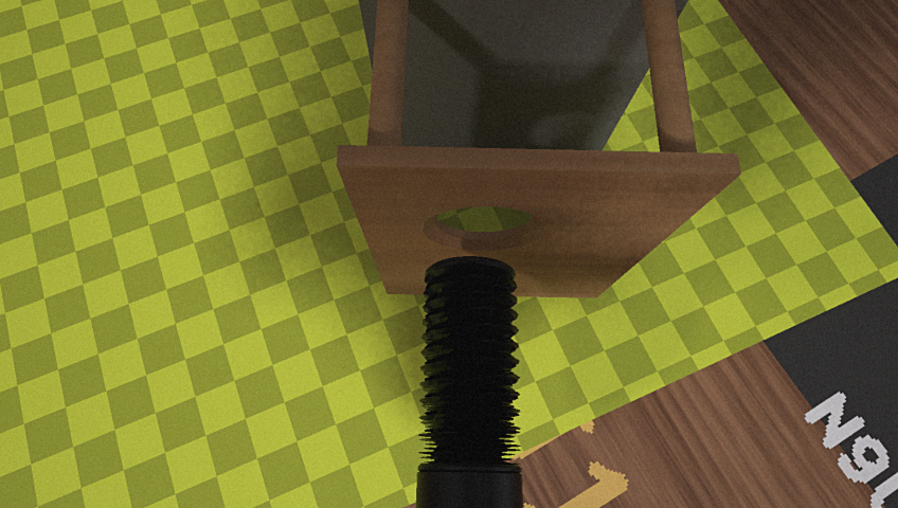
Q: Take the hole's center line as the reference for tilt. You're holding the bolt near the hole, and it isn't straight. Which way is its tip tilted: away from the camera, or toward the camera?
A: away

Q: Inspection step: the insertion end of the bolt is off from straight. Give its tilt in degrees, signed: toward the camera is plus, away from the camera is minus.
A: -4°

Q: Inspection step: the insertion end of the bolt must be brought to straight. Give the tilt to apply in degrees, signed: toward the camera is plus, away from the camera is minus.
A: 4°

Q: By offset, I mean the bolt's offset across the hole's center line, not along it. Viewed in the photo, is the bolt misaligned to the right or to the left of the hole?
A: Left
